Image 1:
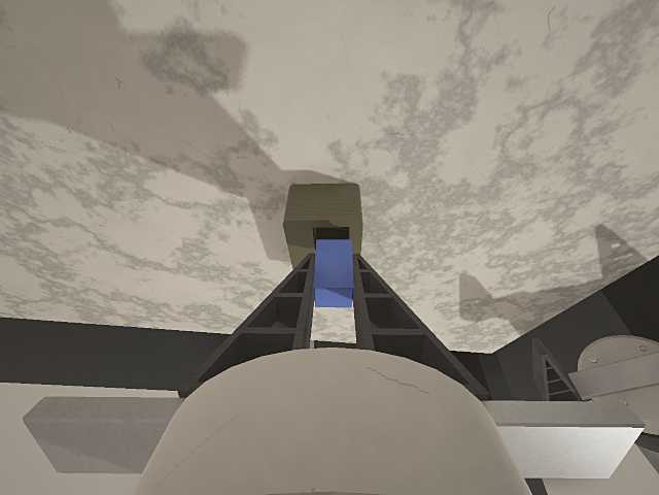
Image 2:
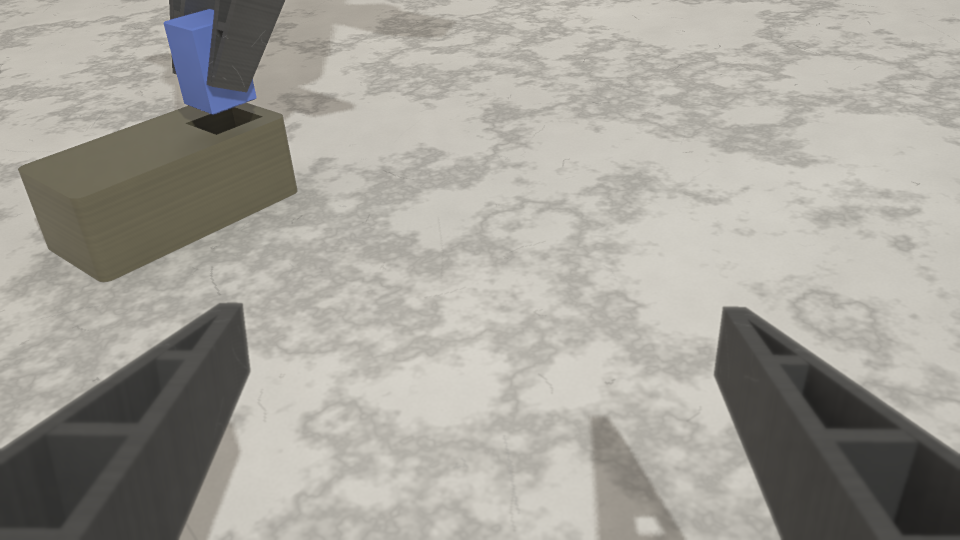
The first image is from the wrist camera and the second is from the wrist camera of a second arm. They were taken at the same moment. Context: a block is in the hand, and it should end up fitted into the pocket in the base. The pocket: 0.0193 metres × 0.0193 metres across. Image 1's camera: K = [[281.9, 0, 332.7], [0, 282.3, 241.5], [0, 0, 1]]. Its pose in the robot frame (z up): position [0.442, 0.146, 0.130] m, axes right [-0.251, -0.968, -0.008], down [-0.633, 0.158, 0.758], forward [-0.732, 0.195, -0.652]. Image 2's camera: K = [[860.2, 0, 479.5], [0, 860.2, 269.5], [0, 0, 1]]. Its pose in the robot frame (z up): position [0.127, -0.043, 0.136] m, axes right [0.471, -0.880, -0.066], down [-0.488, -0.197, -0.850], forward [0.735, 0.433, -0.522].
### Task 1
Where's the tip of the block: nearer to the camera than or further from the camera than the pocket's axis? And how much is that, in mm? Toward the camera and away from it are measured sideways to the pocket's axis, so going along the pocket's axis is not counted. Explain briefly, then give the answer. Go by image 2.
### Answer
Image 2: tip at (220, 102), pocket at (224, 119)
Image 1: tip at (334, 250), pocket at (331, 239)
Let g be the gap along the axis, d the offset away from image 2's camera, and s the offset to the right in image 2
s ≈ 0.3 mm
In image 2 it looks 6.1 mm out along the axis: 0.94 g + 0.33 d = 6.1
In image 1 it looks 1.4 mm across the axis (right is positive): -0.89 d + 0.46 s = 1.4
Solving: g = 7.0 mm, d = -1.4 mm
Answer: Nearer, 1.4 mm
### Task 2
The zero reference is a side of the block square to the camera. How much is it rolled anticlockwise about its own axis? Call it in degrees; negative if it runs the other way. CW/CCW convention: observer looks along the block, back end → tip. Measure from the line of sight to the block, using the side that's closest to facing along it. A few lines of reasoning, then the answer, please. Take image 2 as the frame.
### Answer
Across its tip, its midline runs from (199, 109) to (241, 94)
Square to the camera, that would run from (195, 106) to (245, 97)
So it's rolled about 28° anticlockwise
Answer: 28
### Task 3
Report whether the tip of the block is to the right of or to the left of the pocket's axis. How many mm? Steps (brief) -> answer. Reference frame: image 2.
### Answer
Tip at (220, 102), pocket at (224, 119)
Gap along the axis ≈ 7.0 mm
Pushed straight in, it lands at (225, 121)
Its miss has a component of 0.8 px to the right
Scale that way ≈ 2.96 px/mm
Offset = 0.8 / 2.96 = 0.3 mm
Answer: Right, 0.3 mm
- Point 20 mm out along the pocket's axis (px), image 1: (331, 270)
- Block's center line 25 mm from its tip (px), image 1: (333, 291)
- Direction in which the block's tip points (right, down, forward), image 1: [0.01, -0.76, 0.65]
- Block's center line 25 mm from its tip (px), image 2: (203, 29)
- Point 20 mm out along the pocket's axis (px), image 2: (210, 64)
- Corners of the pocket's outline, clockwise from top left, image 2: (184, 123), (231, 106), (263, 116), (216, 134)
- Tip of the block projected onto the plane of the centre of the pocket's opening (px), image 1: (334, 240)
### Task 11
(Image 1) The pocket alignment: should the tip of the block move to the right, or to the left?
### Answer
Left
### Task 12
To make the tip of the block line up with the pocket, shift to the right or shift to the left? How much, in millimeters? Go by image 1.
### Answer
Left, 1.4 mm
